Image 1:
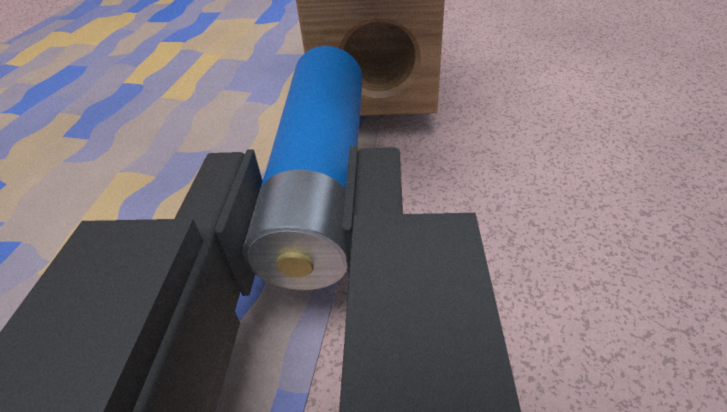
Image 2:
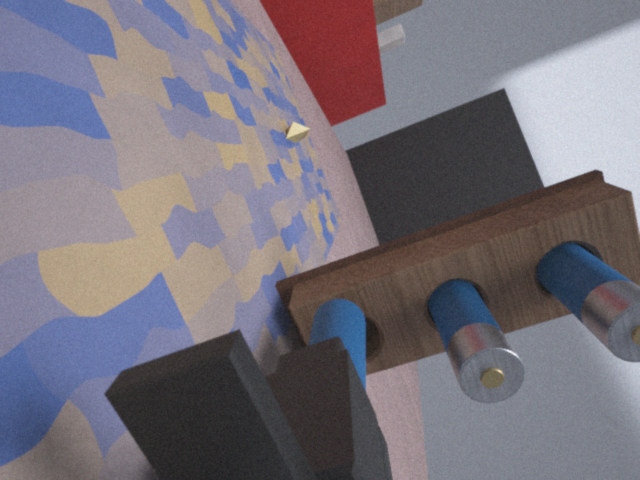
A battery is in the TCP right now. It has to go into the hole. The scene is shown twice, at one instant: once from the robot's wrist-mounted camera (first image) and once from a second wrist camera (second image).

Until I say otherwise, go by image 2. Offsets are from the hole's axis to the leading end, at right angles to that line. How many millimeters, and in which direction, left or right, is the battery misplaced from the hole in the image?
6 mm, left

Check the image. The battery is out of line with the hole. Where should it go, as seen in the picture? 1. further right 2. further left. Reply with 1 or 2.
1

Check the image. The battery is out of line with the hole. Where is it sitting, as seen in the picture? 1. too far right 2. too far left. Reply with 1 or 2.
2

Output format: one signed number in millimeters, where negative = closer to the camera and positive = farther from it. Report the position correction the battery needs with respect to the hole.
14

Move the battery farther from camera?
Yes

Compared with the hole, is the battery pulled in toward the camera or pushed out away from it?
Pulled in
